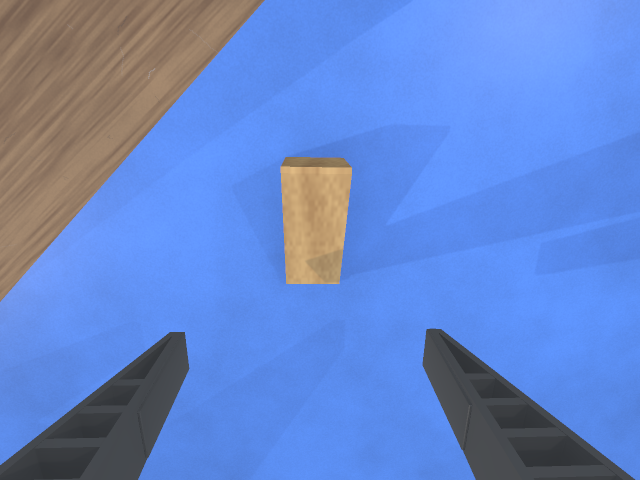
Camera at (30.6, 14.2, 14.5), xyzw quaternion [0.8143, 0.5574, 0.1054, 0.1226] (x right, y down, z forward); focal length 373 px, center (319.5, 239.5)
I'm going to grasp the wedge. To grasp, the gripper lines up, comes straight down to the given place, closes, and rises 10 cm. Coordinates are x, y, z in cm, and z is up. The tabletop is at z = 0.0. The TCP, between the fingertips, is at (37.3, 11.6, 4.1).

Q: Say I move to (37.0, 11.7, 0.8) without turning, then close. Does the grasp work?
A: No.
